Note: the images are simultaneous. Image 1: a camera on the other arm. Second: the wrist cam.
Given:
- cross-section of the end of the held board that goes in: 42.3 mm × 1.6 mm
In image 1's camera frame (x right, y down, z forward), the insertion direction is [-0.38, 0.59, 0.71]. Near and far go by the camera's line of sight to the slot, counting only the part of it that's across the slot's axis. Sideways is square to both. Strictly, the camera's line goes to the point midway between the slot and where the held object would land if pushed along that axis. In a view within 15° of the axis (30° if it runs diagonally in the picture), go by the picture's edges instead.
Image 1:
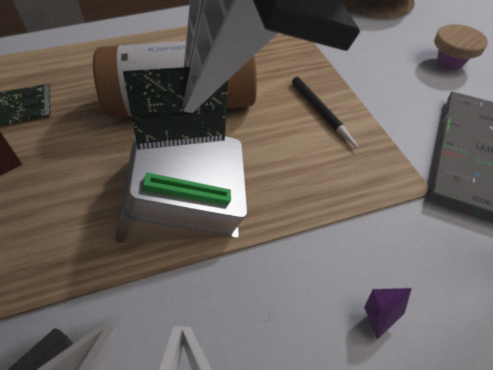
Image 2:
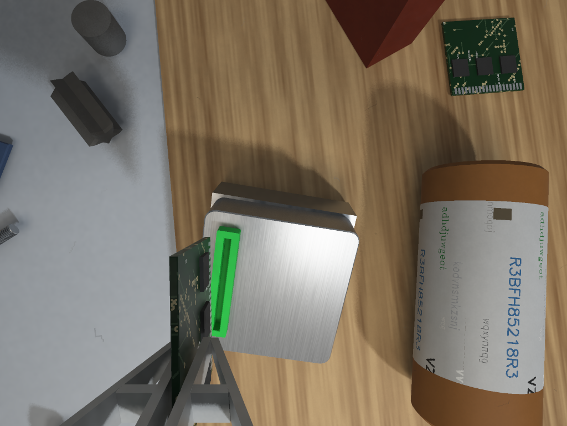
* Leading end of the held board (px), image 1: (182, 144)
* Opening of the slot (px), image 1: (189, 187)
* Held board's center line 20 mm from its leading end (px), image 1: (180, 111)
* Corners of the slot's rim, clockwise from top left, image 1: (150, 177), (226, 192), (226, 196), (150, 181)
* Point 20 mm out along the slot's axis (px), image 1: (200, 164)
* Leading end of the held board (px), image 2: (208, 303)
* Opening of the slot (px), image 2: (221, 287)
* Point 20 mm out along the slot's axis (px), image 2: (211, 316)
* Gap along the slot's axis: 30.8 mm
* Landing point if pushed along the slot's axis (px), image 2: (225, 260)
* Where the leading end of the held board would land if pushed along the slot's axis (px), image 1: (167, 182)
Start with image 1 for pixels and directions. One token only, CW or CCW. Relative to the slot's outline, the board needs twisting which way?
CW
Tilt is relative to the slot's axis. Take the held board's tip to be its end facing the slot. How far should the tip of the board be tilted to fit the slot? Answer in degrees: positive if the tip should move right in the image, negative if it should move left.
-17°
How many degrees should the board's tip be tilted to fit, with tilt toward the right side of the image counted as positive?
-17°
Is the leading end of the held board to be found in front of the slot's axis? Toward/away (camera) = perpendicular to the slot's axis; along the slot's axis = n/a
Yes
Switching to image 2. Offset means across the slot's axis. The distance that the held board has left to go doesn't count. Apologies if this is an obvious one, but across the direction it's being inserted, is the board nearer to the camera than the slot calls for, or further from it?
nearer
